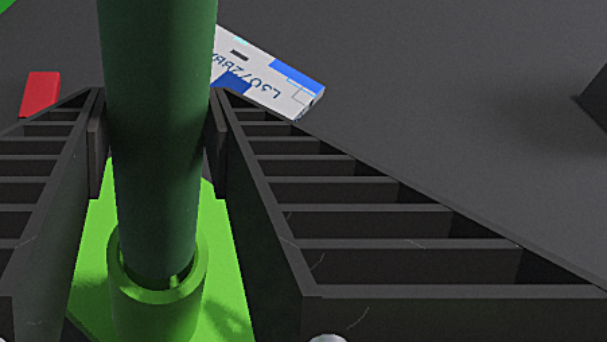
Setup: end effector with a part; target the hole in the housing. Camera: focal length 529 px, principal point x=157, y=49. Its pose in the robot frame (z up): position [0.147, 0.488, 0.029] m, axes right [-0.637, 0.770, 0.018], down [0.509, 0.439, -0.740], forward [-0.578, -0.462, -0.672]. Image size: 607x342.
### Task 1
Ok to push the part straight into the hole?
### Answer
Yes. It's lined up and straight, so guide it straight in.
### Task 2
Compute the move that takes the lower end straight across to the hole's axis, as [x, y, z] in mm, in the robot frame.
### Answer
[0.0, 0.2, 0.0]
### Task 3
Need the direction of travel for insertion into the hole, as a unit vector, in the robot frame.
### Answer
[0.00, 0.00, -1.00]
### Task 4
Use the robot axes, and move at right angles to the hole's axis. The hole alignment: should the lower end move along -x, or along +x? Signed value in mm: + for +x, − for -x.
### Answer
0.0
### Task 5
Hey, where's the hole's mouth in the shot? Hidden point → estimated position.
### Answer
x=157, y=251
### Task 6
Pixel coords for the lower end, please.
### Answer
x=157, y=242
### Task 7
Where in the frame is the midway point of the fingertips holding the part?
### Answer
x=157, y=115
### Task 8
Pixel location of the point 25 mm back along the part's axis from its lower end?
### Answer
x=157, y=203
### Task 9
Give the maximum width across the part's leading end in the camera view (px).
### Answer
75
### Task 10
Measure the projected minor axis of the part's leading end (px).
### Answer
70
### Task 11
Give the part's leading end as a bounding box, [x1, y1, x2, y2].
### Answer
[120, 208, 194, 279]
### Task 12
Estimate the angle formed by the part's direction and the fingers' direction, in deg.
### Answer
61.8
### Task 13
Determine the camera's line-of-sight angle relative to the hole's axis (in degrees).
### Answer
26.9
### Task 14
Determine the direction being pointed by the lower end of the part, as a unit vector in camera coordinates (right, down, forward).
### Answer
[0.00, 0.74, 0.67]
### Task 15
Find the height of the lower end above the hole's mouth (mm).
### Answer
6.7
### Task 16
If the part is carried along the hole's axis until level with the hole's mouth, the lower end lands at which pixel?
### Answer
x=157, y=251
